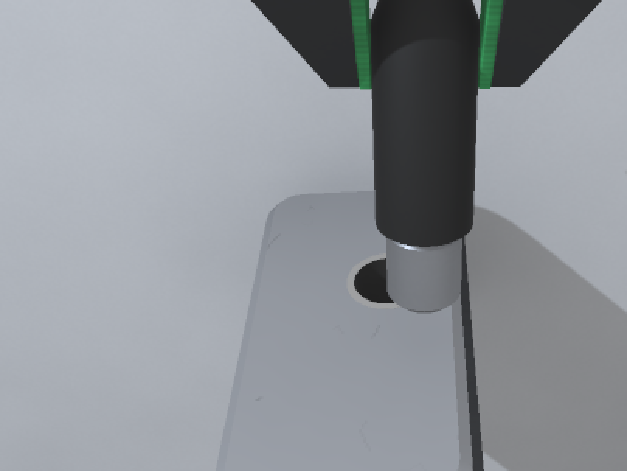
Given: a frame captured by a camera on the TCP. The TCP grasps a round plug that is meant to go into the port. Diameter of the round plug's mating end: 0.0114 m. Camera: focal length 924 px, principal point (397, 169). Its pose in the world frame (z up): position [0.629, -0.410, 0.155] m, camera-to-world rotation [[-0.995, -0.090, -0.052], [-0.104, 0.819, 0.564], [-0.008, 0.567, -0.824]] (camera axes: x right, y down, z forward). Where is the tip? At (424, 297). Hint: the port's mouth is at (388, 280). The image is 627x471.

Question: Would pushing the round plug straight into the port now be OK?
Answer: No. Swing the round plug's tail end 3.3° left and 6.4° towards the camera, pivoting on its tip. Shift the round plug 6 mm left and 15 mm away from the camera. Then slide it straight in.
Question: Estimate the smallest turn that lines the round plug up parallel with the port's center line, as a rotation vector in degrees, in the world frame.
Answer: [-6, -1, 3]
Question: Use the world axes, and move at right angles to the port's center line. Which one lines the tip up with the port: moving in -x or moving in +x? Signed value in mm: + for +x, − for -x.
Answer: 6
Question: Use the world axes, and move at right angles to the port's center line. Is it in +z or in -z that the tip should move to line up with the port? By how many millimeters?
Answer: -z, 14 mm
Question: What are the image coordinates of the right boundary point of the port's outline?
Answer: (422, 277)
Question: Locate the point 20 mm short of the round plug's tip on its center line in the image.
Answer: (424, 184)
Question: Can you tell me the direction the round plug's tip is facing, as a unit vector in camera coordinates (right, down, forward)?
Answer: [0.01, 0.88, 0.47]
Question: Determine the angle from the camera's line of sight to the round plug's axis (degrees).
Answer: 54.1°
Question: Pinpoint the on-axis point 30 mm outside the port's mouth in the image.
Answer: (374, 133)
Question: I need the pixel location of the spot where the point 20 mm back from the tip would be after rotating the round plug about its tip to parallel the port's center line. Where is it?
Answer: (417, 193)
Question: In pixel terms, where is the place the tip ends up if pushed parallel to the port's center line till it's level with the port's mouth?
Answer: (426, 338)
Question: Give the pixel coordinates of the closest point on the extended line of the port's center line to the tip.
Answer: (384, 241)
